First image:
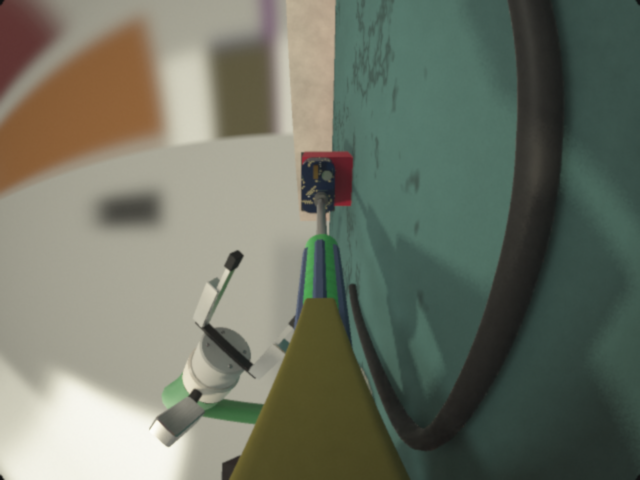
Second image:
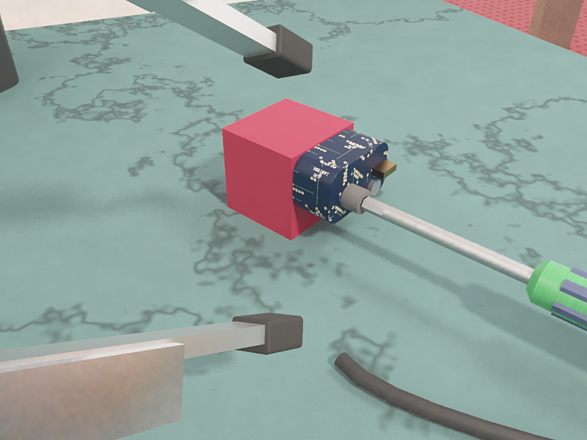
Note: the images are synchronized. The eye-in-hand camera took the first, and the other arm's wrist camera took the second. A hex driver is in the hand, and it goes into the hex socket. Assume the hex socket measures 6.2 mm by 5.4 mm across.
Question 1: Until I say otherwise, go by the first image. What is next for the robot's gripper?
It's lined up and straight, so guide it straight in.
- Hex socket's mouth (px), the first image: (321, 201)
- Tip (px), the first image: (321, 201)
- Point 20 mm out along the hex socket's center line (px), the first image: (321, 210)
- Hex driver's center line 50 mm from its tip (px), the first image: (321, 229)
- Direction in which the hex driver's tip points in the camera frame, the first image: [0.00, -0.45, 0.89]
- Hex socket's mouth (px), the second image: (364, 202)
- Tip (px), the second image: (364, 202)
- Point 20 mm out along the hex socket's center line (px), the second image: (407, 221)
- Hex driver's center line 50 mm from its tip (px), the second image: (480, 254)
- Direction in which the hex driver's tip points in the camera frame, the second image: [-0.77, -0.39, 0.52]
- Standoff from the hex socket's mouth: 0.2 mm
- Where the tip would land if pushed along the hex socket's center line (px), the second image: (364, 202)
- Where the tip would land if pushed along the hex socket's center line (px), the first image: (321, 201)
